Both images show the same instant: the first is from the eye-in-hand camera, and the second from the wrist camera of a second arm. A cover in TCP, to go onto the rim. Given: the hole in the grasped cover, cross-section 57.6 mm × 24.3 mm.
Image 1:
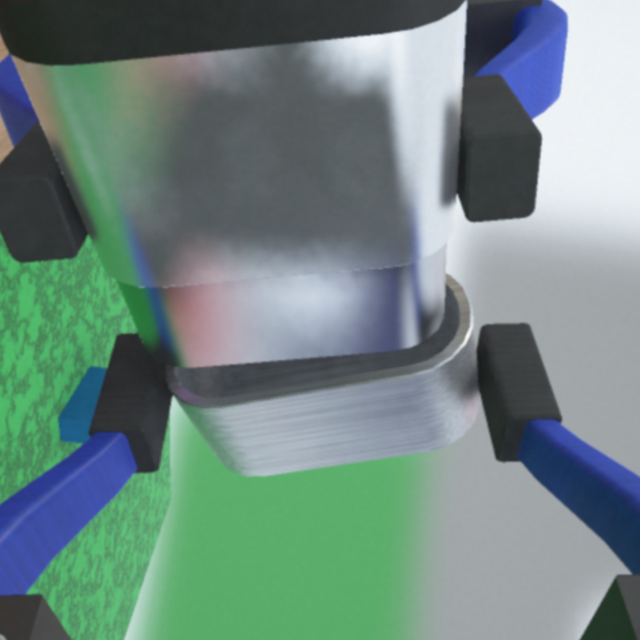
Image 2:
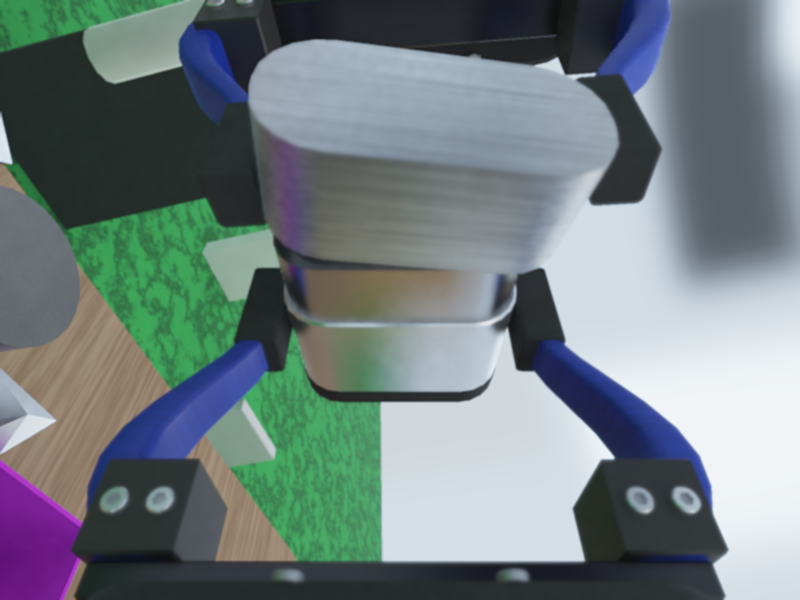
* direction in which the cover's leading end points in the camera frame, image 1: [-0.21, -0.60, -0.77]
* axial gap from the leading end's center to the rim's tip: 7.0 mm
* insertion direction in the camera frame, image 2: [0.00, 0.60, 0.80]
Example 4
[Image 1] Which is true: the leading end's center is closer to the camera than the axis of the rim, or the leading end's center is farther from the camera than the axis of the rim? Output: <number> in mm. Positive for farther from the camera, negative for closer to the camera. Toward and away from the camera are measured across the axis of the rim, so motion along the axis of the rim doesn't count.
+1.3
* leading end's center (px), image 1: (312, 332)
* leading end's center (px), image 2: (414, 212)
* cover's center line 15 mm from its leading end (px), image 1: (329, 377)
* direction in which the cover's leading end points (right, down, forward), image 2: [-0.13, 0.53, 0.84]
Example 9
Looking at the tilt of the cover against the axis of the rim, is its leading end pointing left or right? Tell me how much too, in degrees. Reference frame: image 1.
8 degrees left
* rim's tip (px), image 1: (292, 313)
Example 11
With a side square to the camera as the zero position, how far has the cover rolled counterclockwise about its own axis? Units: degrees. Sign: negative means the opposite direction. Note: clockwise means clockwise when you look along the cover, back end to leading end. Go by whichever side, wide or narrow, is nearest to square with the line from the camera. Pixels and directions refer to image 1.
+14
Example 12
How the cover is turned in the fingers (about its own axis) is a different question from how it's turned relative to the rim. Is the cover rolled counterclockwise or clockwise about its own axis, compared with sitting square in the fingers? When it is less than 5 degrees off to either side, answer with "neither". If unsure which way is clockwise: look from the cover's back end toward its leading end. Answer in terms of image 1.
neither
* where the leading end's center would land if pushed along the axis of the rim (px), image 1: (308, 306)
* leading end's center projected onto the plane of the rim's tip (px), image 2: (414, 235)
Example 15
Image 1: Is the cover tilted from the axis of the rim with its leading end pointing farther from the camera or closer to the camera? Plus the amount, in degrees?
3 degrees closer
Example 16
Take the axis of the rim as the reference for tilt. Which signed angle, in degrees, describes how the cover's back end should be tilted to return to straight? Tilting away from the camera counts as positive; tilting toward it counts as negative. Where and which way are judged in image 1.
-3°
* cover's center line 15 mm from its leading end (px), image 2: (427, 158)
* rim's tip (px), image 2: (399, 230)
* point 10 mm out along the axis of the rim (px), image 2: (399, 196)
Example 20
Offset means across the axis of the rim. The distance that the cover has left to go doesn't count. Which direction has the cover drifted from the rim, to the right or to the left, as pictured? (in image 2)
It has drifted to the right.
